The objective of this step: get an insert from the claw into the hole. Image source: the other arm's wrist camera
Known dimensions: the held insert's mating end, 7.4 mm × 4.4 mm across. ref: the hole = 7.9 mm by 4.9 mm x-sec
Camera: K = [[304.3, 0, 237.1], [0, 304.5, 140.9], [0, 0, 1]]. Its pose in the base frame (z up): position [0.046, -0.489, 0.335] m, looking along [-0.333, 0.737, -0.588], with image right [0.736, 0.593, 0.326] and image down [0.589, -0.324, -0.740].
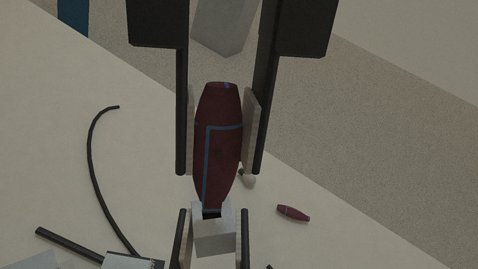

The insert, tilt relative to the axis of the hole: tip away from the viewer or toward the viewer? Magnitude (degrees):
13° toward

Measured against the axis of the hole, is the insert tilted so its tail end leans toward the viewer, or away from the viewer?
Away

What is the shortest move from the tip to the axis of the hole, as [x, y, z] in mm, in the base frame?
[-1.1, 0.9, 0.1]

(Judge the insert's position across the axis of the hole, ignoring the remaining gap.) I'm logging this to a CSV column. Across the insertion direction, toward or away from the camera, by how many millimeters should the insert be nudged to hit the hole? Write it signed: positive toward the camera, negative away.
-1.4

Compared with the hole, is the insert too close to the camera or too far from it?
Too close

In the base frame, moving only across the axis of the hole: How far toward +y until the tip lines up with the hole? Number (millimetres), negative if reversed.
0.9

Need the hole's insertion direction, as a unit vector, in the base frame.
[0.18, 0.27, -0.95]

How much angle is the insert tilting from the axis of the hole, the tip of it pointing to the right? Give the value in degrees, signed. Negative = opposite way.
-7

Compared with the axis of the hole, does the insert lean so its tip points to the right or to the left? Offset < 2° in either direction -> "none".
Left

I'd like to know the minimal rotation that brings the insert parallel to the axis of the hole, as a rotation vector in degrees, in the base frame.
[14, 4, 4]

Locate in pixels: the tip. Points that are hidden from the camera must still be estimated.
(211, 209)

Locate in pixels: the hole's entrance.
(211, 213)

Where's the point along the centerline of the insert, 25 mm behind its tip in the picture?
(215, 157)

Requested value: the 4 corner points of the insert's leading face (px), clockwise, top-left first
(201, 205), (219, 205), (221, 212), (202, 213)

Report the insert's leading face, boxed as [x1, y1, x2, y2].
[201, 205, 221, 213]

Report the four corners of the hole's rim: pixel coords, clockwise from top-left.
(201, 210), (220, 207), (221, 217), (202, 220)

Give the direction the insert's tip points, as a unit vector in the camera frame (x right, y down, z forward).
[-0.11, 0.86, 0.50]

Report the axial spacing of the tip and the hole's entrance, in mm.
5.4

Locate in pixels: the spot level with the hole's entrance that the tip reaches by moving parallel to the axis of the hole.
(211, 216)

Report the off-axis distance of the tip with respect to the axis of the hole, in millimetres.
1.4
